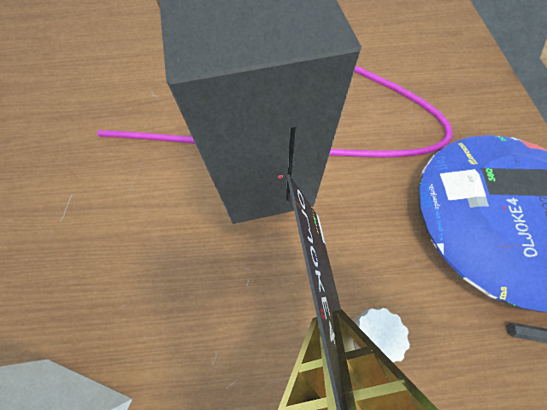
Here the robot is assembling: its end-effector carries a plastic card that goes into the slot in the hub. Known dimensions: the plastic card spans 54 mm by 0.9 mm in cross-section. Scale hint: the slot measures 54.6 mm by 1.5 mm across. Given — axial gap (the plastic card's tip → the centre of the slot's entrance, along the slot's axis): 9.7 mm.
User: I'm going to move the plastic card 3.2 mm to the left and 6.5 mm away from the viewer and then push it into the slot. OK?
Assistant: No. That move goes the wrong way. Tilt the plastic card's rear end 3° to the right and 3° toward the viewer, pivoting on its tip. Twist it 18° clockwise, as seen from its rear end. Move the plastic card 3.2 mm to the left and 6.5 mm toward the viewer. Then slide it straight in.
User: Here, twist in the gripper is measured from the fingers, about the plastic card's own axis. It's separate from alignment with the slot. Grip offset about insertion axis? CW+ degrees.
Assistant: +2°
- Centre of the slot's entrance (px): x=289, y=174
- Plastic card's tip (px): x=306, y=200
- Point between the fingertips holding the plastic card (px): x=334, y=325
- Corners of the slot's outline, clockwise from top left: x=290, y=130, x=295, y=129, x=289, y=202, x=286, y=202
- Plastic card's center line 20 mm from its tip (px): x=317, y=249
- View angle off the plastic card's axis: 70°
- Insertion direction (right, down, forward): [-0.22, -0.89, 0.40]
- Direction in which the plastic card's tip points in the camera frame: [-0.17, -0.92, 0.35]
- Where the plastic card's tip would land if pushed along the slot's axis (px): x=299, y=179
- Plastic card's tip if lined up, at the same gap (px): x=296, y=196
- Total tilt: 4°
